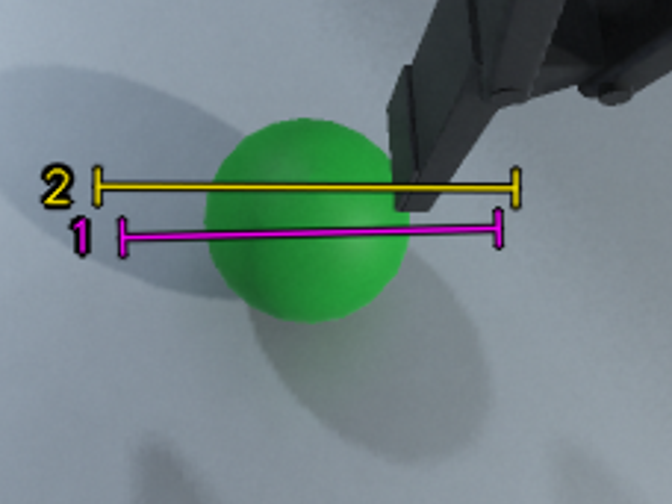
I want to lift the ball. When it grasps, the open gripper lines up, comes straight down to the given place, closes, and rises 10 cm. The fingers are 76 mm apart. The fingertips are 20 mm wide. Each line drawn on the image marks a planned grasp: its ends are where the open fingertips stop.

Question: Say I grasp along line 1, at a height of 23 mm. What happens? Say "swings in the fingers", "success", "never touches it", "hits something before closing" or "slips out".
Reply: success
